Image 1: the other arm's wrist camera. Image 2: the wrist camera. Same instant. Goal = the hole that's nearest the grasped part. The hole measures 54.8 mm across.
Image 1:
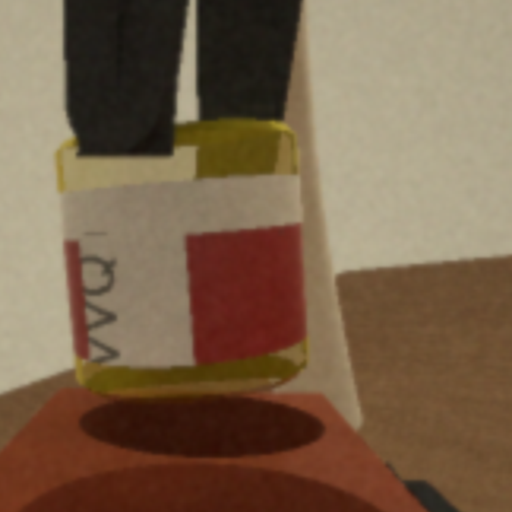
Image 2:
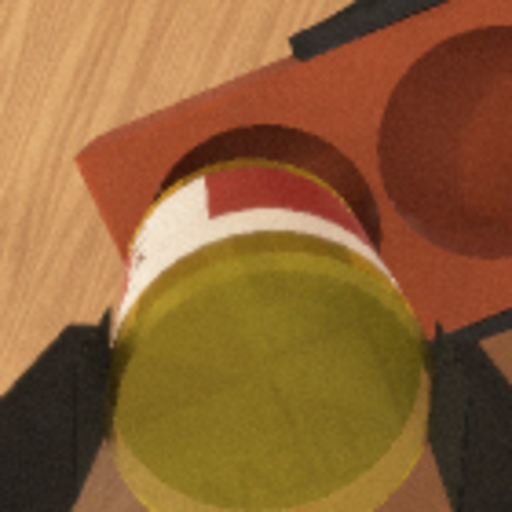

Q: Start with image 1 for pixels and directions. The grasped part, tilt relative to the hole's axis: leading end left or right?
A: Right

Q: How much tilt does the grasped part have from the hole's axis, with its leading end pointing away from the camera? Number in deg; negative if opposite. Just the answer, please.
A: +3

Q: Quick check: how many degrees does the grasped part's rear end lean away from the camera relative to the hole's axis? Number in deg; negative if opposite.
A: -3

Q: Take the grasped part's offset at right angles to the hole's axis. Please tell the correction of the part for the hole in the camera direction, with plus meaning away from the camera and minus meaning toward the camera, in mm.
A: -5.1 mm

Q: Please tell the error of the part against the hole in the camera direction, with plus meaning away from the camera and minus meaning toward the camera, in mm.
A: +5.1 mm
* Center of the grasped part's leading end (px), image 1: [192, 373]
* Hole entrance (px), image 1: [201, 420]
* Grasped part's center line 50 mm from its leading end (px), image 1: [176, 152]
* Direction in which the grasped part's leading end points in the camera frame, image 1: [0.08, 0.99, 0.14]
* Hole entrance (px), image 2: [264, 239]
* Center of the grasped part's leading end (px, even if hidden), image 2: [248, 271]
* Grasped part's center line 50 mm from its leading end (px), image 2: [273, 403]
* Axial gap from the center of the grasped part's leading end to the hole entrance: 9.7 mm
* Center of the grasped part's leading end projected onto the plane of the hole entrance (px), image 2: [248, 256]
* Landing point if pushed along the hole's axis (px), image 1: [191, 414]
